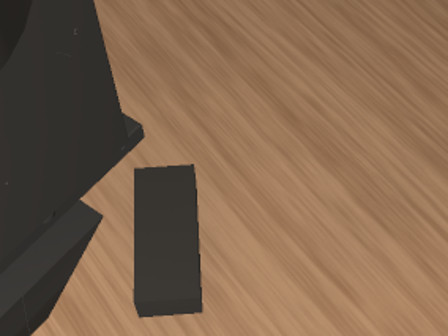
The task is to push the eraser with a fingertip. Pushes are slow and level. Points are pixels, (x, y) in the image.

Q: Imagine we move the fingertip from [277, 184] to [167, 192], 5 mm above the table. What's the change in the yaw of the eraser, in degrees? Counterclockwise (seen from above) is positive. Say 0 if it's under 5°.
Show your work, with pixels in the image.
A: In the image, it goes mostly left.
The center of mass is at [167, 238].
The push's line passes above the center of mass.
Pushing left, above the center of mass, turns it counterclockwise.
Answer: 33
